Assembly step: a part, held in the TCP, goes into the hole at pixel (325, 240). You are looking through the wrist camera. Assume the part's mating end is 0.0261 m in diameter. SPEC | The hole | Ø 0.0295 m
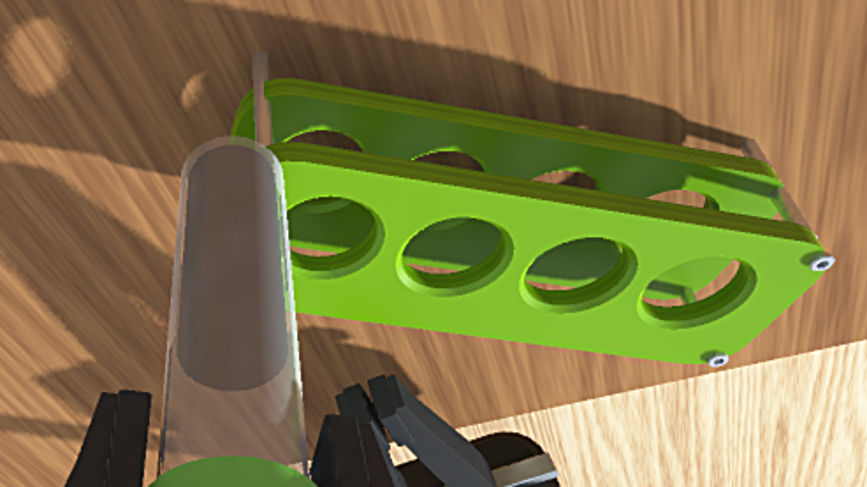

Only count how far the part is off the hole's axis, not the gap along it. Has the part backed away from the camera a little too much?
No
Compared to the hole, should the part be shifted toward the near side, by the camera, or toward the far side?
Toward the far side, 28 mm.
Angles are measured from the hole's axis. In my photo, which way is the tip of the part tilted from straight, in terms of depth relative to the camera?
Away from the camera
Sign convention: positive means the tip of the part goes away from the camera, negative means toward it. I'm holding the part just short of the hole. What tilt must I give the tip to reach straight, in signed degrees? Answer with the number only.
-9
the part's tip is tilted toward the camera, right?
no
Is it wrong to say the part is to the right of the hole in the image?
Yes
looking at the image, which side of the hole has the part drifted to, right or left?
left
